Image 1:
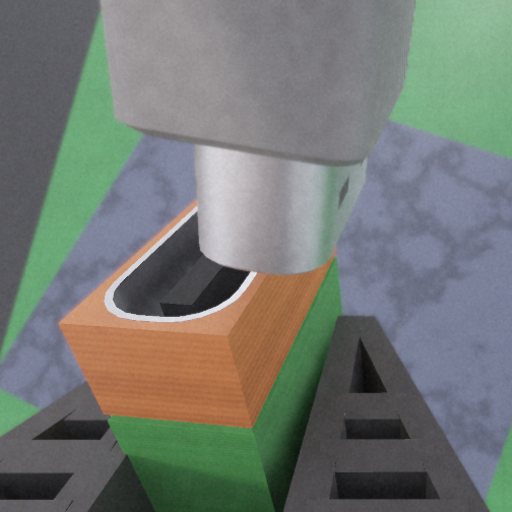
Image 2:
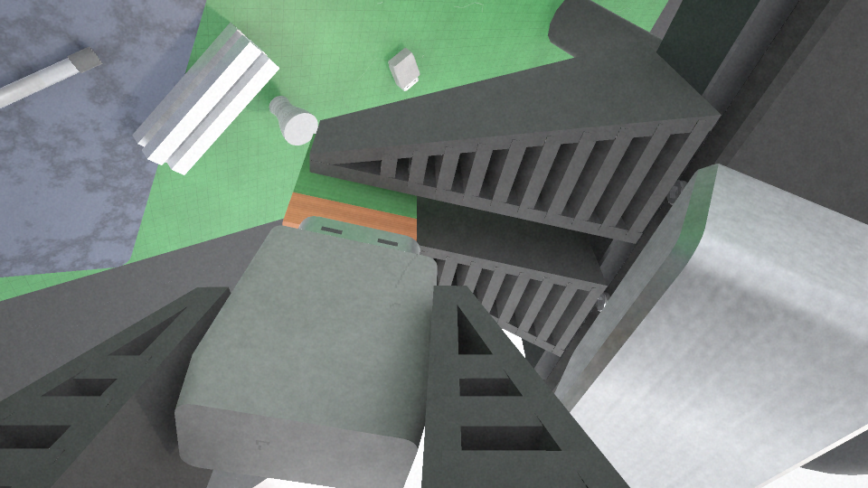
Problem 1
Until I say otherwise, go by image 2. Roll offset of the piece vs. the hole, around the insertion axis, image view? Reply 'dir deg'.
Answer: ccw 3

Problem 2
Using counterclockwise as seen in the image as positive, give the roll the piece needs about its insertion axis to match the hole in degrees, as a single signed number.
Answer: -3

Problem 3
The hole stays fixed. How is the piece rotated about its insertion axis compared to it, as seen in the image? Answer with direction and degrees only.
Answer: counterclockwise 3 degrees

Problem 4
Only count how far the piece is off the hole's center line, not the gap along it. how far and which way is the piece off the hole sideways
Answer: 1.9 mm right

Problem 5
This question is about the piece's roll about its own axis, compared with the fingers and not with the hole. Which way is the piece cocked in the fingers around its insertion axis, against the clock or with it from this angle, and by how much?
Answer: With the clock, 15°

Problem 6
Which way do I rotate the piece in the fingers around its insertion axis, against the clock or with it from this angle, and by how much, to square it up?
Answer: Against the clock, 15°

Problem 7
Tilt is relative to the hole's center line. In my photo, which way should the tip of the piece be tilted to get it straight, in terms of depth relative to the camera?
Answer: Toward the camera

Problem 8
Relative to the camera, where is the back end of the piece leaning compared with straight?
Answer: Toward the camera

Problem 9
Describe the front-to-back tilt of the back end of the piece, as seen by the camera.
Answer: Leaning toward the camera

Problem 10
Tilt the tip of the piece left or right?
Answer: Left

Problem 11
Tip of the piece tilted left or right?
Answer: Right

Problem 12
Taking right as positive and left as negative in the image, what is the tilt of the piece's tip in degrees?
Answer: 5°

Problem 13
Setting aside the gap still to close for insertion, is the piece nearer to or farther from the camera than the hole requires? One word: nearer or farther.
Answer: nearer

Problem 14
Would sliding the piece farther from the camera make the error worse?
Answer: No

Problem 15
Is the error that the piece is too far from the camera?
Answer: No
